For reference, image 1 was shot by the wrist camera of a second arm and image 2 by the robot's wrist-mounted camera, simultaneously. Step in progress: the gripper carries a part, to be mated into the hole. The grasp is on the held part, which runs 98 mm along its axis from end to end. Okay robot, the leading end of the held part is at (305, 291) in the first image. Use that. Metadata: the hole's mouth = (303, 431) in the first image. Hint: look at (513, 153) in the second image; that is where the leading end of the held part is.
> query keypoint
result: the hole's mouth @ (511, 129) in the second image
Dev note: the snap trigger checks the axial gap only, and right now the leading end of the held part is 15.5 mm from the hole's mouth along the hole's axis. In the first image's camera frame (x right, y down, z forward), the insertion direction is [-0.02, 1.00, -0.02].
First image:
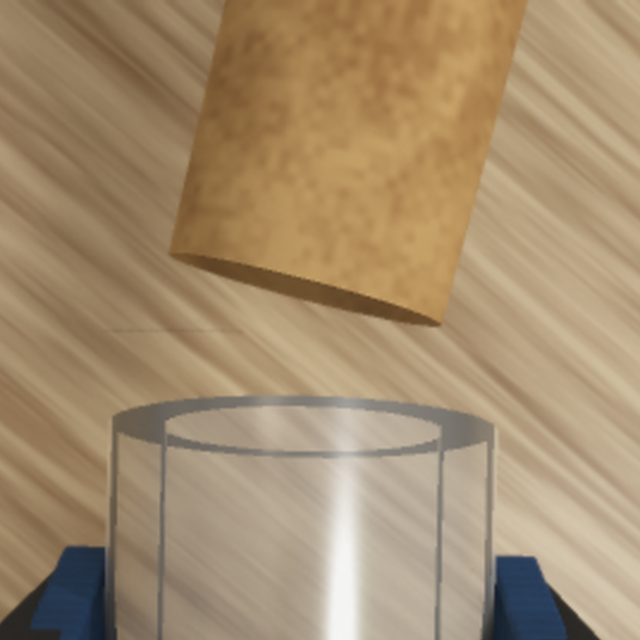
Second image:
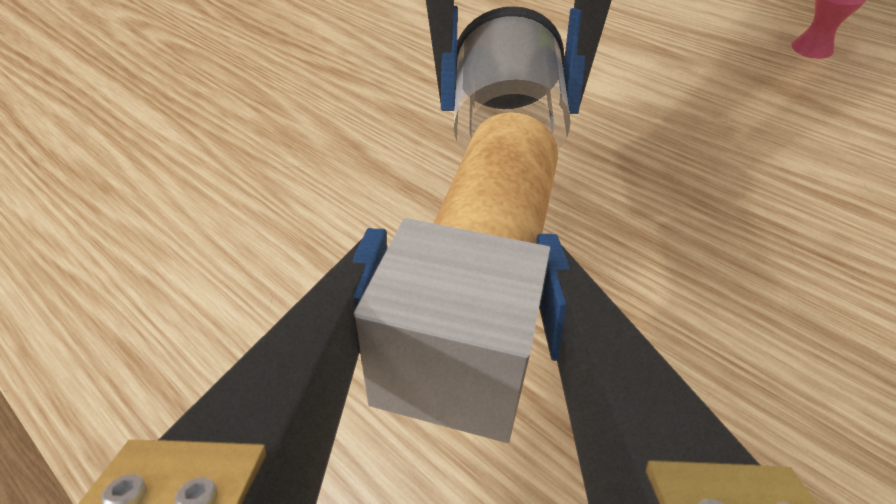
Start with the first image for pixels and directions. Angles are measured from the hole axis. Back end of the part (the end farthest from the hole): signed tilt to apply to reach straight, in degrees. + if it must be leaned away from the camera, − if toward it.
11°
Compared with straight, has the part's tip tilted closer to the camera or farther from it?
Farther from the camera.
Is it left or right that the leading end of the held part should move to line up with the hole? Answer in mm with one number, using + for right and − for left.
0.0
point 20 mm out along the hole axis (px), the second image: (513, 166)
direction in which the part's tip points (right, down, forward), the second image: [0.26, -0.66, 0.70]
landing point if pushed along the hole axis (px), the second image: (512, 124)
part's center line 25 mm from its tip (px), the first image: (362, 62)
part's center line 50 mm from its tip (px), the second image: (483, 244)
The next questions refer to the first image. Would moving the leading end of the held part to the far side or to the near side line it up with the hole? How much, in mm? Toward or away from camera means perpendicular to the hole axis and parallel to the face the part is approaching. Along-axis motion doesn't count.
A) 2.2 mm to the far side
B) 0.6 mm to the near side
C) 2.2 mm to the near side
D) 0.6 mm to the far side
A
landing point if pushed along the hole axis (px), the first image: (302, 428)
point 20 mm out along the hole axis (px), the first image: (306, 256)
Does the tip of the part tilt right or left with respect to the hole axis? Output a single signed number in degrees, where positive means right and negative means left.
-13
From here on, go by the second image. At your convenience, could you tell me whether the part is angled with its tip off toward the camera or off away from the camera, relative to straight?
Away
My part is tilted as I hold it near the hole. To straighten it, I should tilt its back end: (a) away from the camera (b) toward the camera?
a
